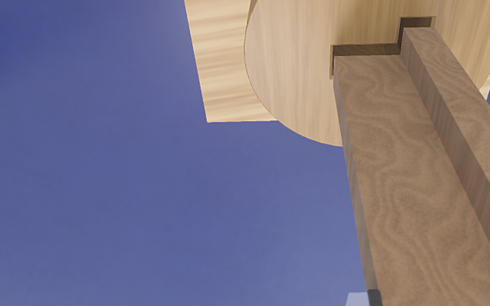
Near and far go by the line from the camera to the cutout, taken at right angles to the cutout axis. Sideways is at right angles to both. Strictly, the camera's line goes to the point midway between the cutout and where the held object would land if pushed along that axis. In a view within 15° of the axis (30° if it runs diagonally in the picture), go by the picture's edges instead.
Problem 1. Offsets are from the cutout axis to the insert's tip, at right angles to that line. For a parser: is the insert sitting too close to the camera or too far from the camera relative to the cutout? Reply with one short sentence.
It is too far from the camera.
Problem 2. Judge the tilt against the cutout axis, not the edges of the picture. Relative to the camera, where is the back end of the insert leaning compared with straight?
Toward the camera
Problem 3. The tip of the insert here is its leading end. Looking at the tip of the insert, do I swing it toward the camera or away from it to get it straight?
Toward
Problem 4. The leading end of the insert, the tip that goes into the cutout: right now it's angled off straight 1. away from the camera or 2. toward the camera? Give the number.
1
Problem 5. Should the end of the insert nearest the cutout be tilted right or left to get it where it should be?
right
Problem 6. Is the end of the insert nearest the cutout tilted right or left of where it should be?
left
